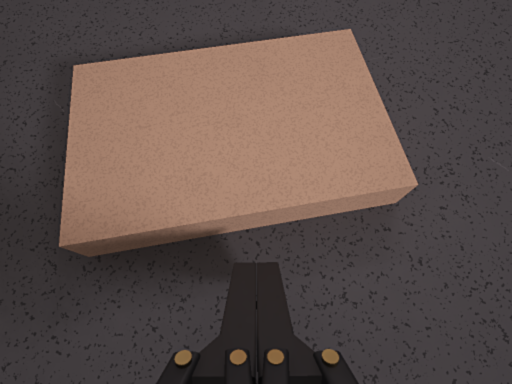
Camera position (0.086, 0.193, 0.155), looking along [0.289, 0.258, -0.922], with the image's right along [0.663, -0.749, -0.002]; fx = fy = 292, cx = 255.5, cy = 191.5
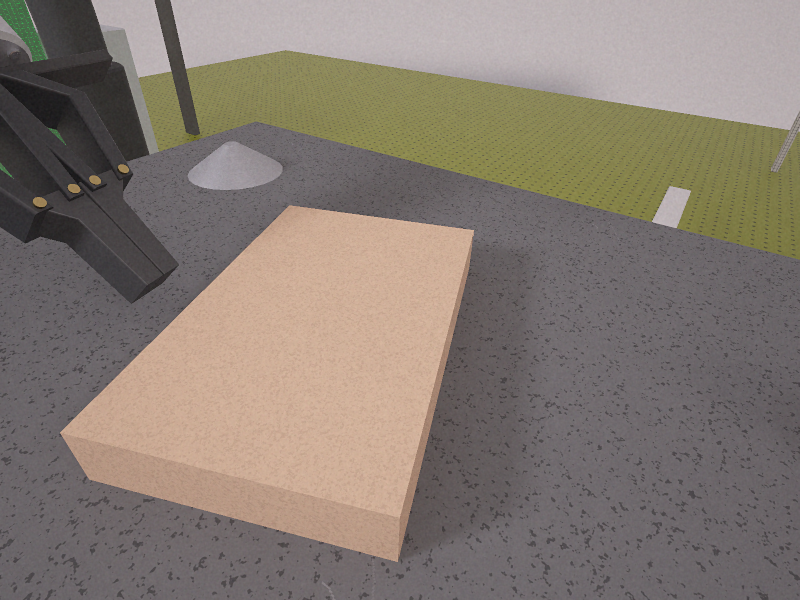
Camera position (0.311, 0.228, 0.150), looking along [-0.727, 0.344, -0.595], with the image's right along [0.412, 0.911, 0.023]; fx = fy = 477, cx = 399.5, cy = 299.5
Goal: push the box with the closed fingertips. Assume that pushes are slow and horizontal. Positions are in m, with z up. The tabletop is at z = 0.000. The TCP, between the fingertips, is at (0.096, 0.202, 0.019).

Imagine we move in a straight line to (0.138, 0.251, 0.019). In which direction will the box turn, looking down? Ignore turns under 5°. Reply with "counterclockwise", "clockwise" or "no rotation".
no rotation
